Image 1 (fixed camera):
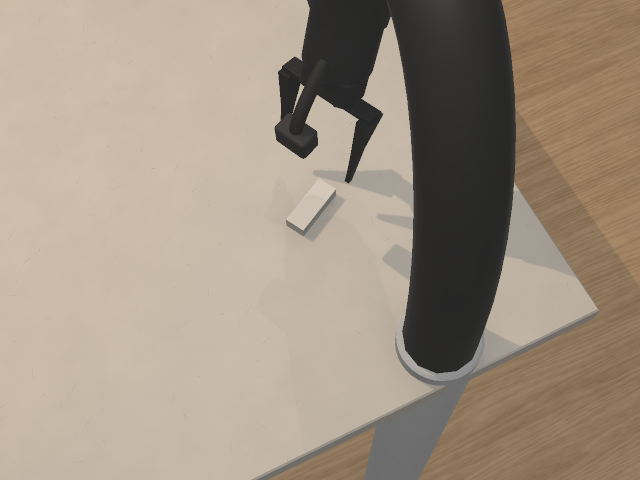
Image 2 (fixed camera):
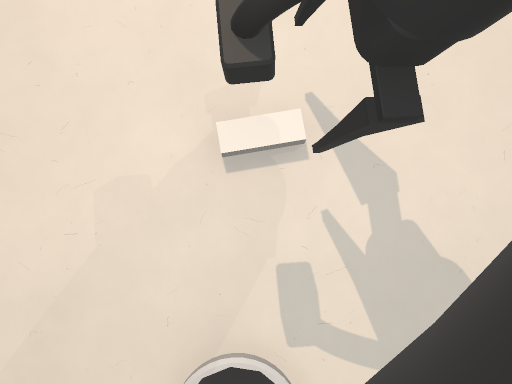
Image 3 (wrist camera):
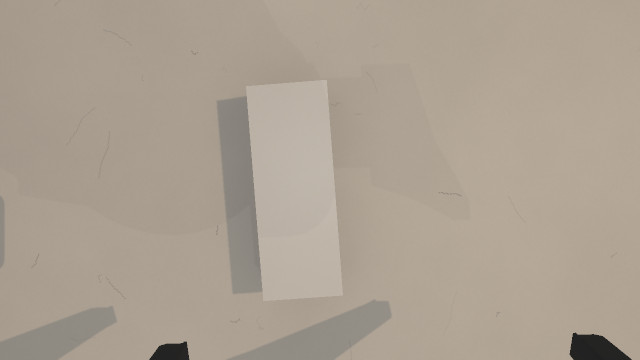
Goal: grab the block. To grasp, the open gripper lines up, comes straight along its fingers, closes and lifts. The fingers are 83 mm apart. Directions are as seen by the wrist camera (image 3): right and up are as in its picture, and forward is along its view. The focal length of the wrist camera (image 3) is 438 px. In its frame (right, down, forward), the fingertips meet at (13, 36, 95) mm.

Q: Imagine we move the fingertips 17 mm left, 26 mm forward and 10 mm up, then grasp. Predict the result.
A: The fingers miss it, and close on air.
